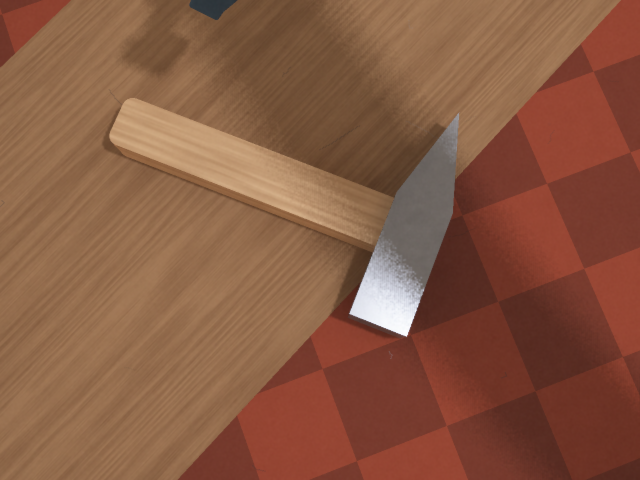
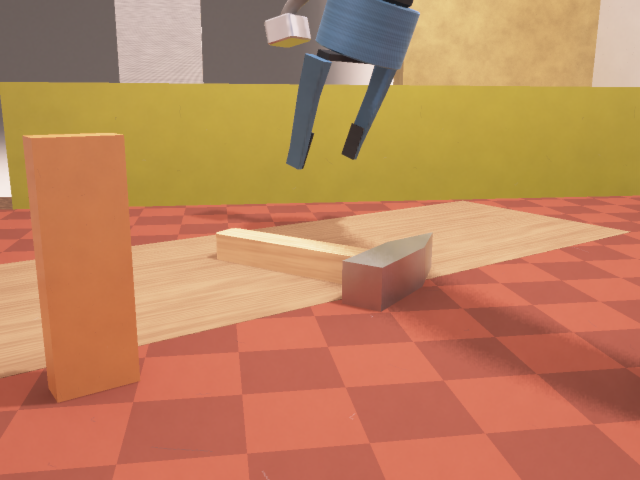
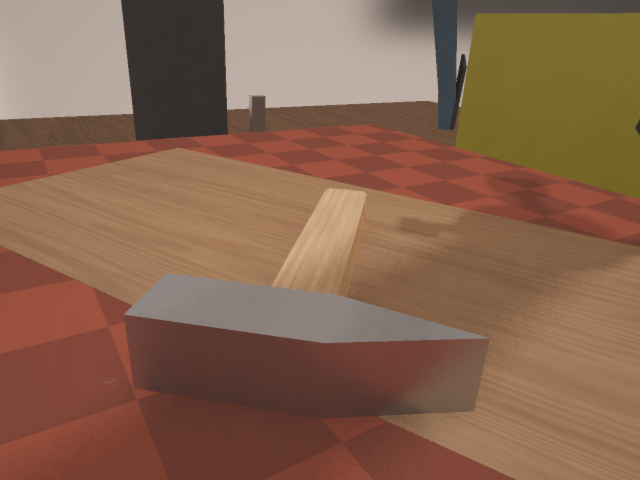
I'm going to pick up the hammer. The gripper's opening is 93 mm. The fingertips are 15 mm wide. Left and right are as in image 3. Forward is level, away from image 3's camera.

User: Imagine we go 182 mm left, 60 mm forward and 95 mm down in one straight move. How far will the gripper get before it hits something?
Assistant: About 156 mm
